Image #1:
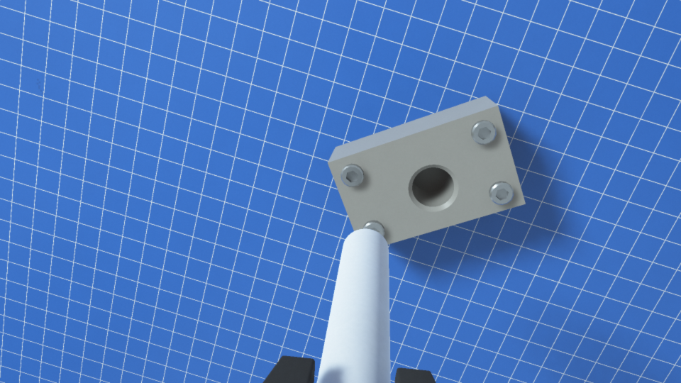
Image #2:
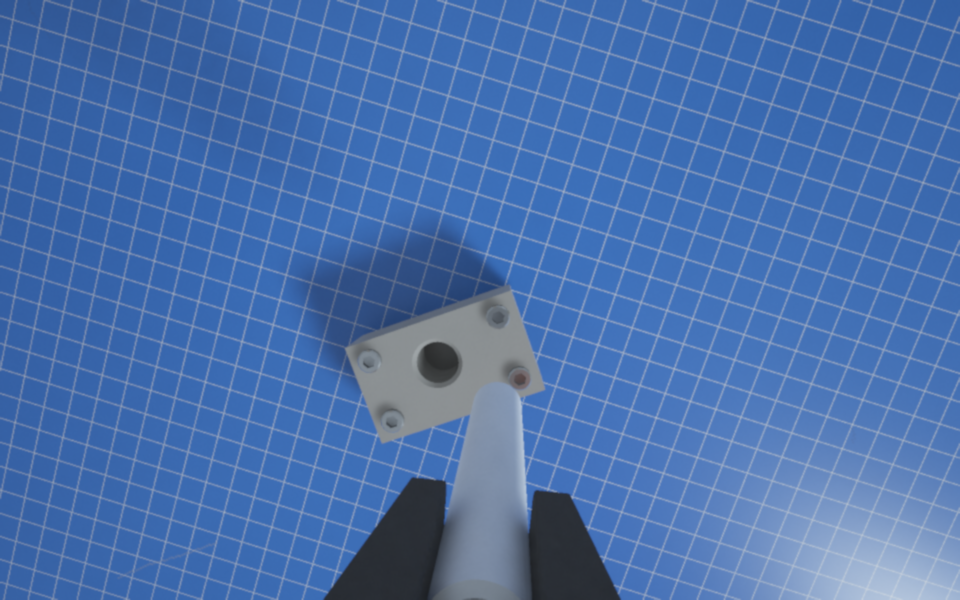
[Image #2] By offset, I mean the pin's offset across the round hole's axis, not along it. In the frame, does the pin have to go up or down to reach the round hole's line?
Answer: It has to go down in the frame.

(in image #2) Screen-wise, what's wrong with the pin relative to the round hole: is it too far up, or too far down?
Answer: It's too far up on the screen.

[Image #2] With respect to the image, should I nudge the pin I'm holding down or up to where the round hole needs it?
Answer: down

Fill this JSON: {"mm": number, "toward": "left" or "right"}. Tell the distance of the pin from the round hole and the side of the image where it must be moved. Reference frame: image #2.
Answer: {"mm": 16.7, "toward": "left"}

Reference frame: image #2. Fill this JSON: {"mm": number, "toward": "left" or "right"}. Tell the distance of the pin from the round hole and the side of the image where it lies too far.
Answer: {"mm": 16.7, "toward": "right"}
